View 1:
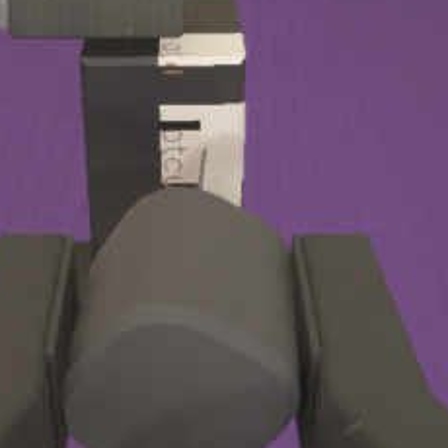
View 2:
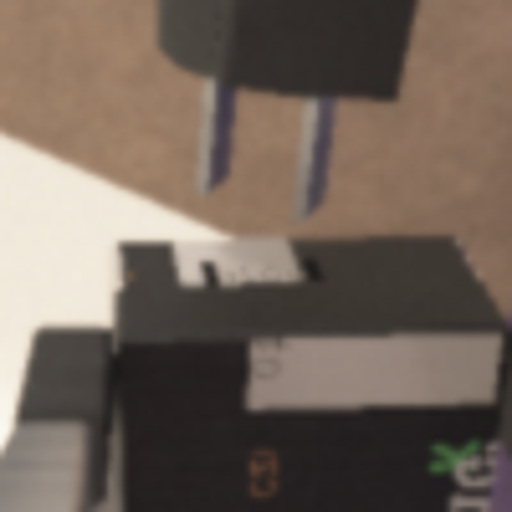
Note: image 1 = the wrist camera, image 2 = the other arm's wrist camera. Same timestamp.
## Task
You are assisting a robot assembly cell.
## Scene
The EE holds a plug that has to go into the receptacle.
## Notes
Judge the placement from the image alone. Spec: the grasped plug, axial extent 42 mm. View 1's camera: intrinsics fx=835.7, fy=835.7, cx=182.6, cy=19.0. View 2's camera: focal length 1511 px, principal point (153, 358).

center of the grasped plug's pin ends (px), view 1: (200, 186)
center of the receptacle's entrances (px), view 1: (180, 159)
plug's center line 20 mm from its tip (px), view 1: (190, 273)
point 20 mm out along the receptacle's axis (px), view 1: (180, 234)
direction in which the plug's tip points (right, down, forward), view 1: [0.09, -0.40, 0.91]
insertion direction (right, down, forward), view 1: [0.00, -0.37, 0.93]
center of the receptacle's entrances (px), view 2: (261, 271)
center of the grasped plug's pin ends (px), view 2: (260, 199)
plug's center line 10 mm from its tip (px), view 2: (267, 124)
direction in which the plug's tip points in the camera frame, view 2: [-0.05, 0.83, 0.56]
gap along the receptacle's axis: 8.1 mm
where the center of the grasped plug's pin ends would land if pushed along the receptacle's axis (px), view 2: (257, 260)
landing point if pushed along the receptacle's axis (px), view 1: (199, 159)
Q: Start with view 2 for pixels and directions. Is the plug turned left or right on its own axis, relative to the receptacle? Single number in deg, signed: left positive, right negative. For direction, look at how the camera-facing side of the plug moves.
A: +32
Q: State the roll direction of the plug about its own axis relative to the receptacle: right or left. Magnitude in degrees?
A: left, 32°
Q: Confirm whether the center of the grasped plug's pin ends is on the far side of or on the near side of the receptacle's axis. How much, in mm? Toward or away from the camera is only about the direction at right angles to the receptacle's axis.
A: far side, 3.0 mm
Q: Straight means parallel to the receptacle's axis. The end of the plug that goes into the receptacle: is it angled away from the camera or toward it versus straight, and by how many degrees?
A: Away from the camera, 5°
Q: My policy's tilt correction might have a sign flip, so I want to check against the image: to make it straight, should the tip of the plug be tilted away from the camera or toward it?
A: The tip should be tilted toward the camera.
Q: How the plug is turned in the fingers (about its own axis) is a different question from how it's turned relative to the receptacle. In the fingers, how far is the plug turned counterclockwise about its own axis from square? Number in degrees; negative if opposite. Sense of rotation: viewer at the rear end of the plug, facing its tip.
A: -31
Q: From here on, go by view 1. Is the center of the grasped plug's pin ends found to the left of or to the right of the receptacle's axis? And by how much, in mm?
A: right, 3.1 mm
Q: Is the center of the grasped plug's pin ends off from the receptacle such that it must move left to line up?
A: yes
